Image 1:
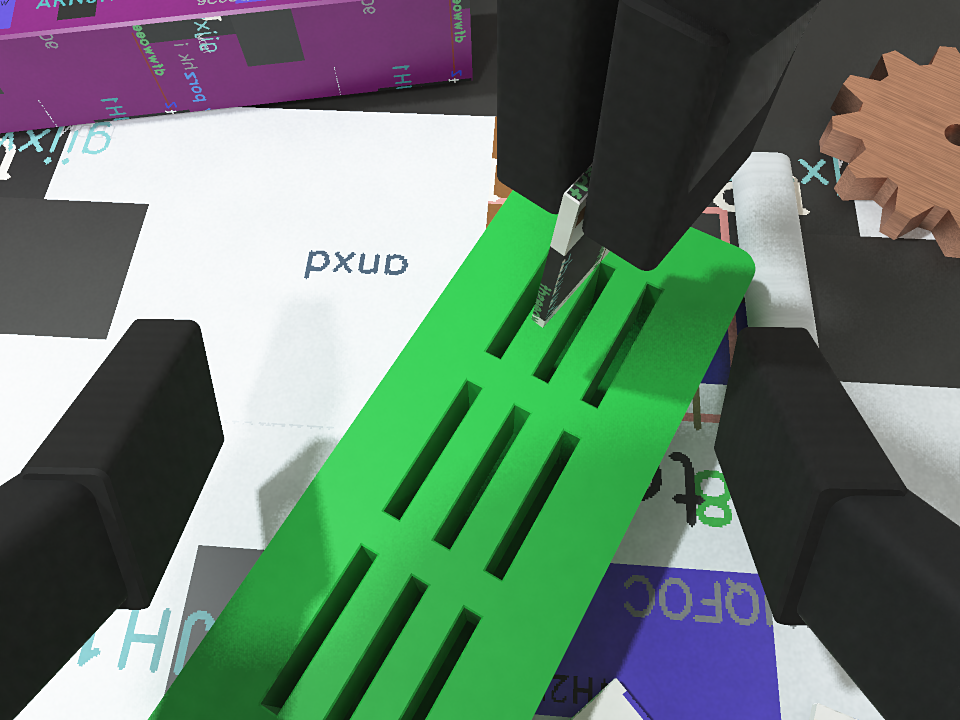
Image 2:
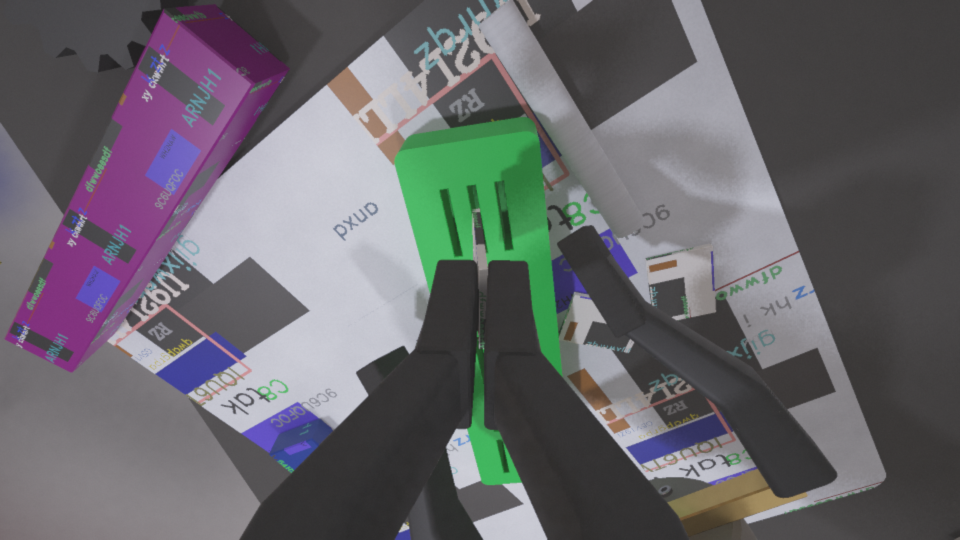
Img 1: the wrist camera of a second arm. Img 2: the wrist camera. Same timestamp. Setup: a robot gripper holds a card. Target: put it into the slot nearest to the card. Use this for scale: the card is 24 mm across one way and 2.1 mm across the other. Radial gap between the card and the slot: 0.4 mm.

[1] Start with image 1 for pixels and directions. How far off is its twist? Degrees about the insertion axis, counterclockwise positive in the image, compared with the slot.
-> -9
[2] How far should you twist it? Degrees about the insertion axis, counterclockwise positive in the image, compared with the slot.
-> +9
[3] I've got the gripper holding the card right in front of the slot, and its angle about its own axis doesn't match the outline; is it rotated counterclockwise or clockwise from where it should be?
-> It's rotated 9° clockwise from where it should be.
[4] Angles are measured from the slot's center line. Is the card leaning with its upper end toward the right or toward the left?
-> Its upper end is leaning toward the right.
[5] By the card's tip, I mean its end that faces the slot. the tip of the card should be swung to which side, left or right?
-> right
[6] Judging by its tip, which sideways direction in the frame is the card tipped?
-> Left
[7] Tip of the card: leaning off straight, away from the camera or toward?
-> Away
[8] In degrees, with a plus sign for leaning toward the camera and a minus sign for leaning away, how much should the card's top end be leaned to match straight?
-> -3°
